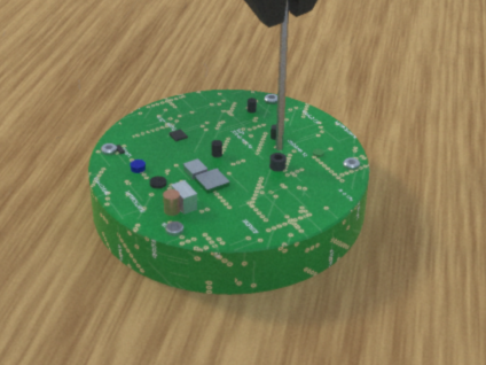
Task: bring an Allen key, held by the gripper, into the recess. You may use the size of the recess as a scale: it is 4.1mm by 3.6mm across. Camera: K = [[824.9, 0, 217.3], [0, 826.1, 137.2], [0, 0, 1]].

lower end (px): (279,149)
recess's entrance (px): (278,157)
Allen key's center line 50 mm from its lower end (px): (284,33)
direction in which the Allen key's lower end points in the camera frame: [-0.01, 0.93, 0.38]
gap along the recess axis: 3 mm
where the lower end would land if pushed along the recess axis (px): (279,154)
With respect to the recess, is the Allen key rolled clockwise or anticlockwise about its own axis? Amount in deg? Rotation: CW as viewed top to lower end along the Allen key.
Hard to tell from this view: probably between 29 deg clockwise and 31 deg anticlockwise. A closer look or another angle would help.
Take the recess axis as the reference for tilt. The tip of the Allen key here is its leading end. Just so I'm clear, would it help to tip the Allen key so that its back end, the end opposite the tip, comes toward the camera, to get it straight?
Yes
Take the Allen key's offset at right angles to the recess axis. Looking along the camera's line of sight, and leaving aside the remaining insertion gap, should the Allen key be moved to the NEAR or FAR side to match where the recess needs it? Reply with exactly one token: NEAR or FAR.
NEAR
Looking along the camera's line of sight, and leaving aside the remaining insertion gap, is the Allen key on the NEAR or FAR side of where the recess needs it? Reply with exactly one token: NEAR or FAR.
FAR
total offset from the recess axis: 2 mm
